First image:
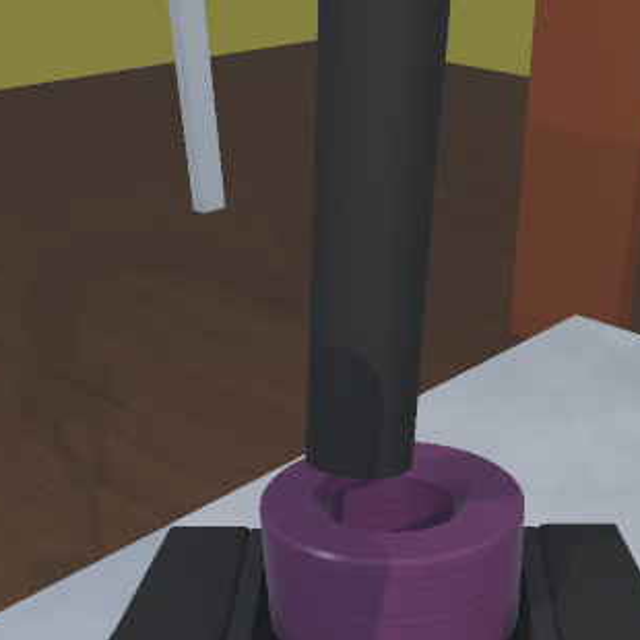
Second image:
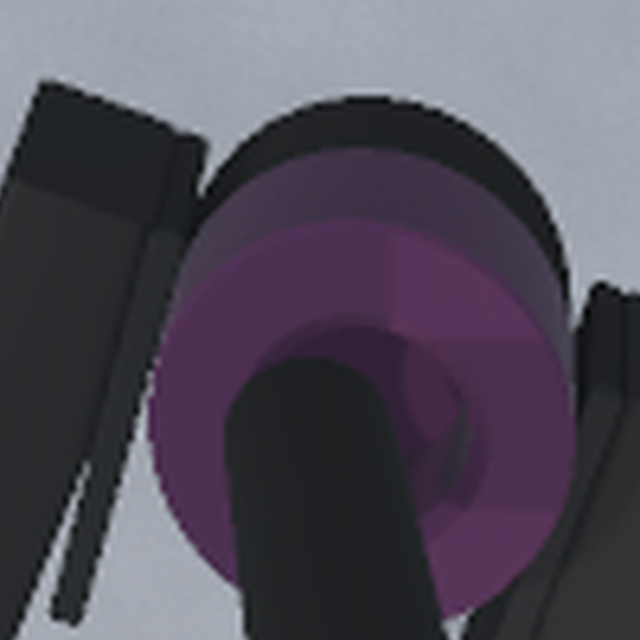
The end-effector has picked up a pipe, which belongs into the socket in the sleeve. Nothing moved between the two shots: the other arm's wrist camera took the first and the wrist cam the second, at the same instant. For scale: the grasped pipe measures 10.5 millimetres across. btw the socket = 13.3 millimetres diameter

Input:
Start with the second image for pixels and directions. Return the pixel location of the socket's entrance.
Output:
(362, 439)

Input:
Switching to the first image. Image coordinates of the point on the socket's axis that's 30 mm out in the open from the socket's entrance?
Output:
(385, 170)

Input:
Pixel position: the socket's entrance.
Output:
(392, 494)

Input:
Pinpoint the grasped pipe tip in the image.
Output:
(359, 460)

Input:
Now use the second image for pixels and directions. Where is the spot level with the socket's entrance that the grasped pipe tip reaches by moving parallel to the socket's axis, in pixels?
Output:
(313, 420)

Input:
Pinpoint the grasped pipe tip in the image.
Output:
(309, 444)

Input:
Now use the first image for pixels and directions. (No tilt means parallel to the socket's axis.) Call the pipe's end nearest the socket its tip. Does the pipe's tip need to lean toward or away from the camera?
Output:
It needs to lean away from the camera.

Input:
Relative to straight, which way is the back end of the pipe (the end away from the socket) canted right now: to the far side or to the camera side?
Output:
Far side

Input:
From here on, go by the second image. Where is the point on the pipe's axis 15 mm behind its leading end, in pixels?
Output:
(326, 531)

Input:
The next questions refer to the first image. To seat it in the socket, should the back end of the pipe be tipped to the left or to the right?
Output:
left

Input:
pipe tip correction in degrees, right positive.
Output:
5.2

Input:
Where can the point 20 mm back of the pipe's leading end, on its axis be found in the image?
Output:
(371, 245)

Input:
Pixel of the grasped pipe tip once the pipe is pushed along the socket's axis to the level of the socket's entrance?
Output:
(360, 493)

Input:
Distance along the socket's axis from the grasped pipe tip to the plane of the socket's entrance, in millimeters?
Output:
3.6 mm

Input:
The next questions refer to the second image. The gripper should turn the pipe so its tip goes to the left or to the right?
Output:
So the tip goes to the right.

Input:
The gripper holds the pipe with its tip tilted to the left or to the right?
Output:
The tip is tilted to the left.
